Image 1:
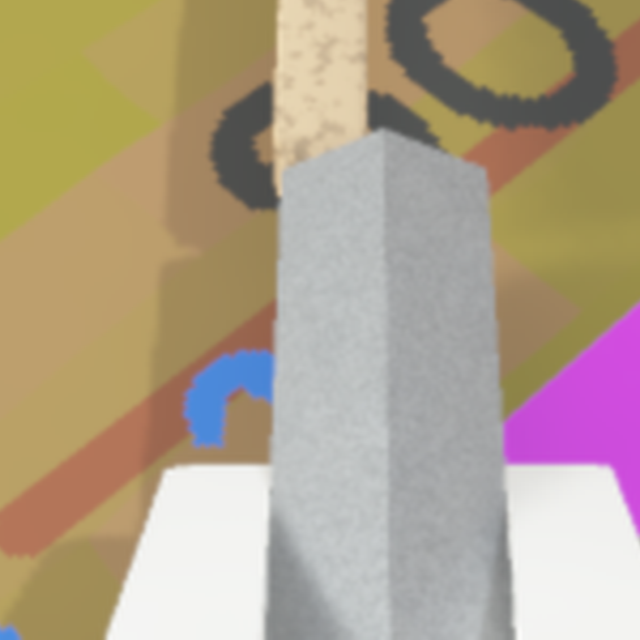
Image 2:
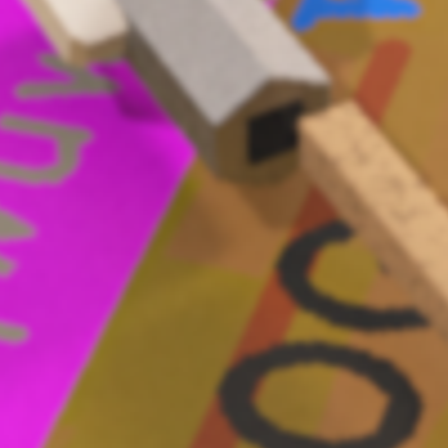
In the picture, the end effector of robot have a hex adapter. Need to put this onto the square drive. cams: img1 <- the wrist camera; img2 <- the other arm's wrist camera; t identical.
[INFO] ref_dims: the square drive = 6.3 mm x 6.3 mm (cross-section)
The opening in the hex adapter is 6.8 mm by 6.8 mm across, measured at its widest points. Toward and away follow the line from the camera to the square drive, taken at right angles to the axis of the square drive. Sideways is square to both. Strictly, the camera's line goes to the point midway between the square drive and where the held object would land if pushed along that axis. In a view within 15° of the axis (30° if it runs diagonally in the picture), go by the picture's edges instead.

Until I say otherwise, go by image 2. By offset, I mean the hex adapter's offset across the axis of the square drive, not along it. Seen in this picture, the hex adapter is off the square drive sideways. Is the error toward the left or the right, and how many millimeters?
Toward the left, 3.9 mm
